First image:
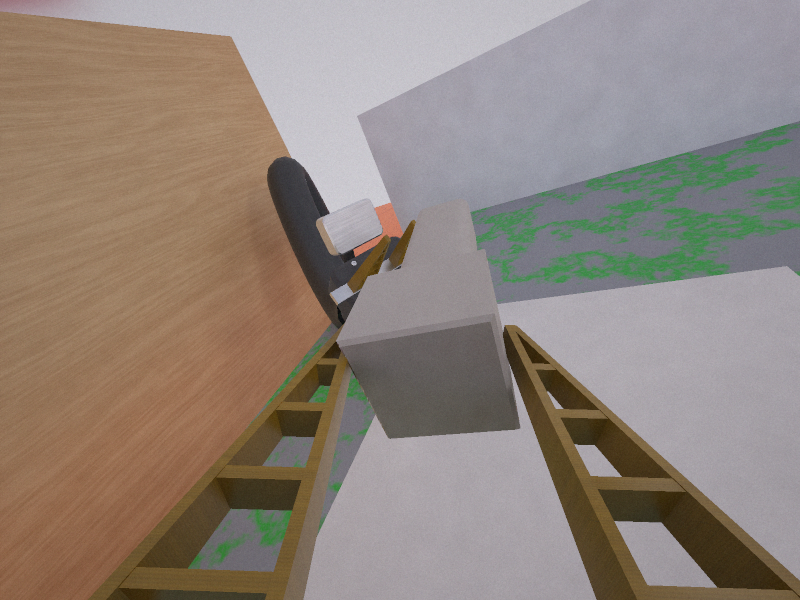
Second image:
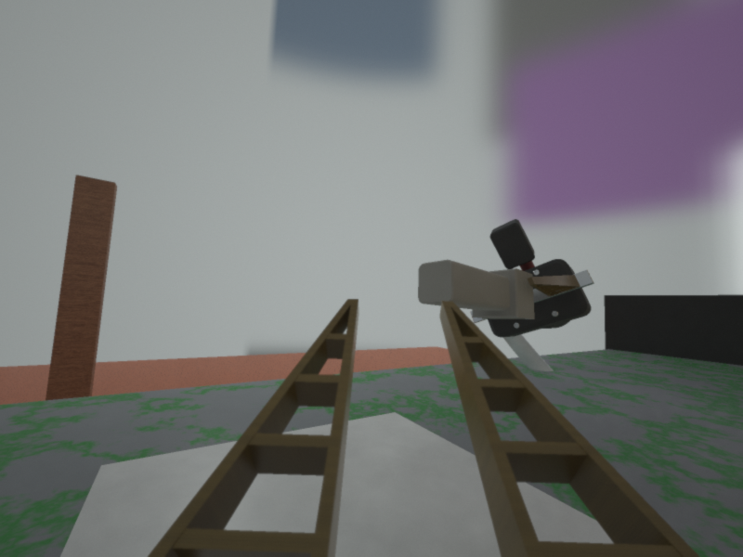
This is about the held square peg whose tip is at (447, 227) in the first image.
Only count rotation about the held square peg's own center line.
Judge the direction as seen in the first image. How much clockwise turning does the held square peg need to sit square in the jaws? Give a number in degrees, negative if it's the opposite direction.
19.2
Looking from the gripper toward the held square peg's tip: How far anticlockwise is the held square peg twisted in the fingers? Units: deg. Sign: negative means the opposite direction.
19.2
